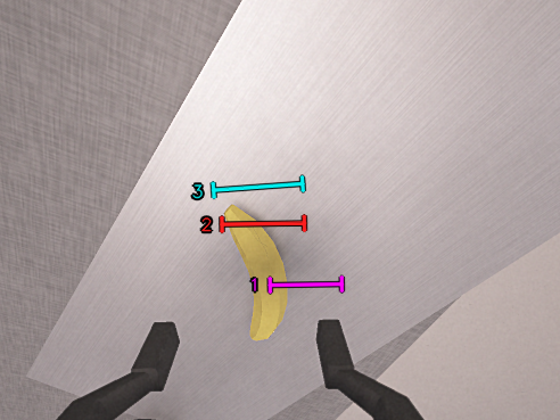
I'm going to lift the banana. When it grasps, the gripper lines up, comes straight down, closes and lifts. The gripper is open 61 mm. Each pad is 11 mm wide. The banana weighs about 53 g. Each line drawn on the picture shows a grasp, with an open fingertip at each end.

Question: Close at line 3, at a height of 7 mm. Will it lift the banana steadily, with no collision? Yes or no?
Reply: No
